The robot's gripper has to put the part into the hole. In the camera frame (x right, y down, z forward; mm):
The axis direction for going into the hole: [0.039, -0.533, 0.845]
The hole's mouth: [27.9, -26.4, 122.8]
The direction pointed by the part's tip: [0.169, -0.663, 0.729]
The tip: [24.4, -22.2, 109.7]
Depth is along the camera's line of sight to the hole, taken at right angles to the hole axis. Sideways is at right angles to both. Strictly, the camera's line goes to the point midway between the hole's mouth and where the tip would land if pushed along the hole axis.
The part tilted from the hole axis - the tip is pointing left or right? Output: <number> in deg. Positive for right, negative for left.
11
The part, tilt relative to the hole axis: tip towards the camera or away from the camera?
towards
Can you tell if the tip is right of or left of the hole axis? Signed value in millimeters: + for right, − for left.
-1
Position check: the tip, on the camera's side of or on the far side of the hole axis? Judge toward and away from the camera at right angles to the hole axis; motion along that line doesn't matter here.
camera's side
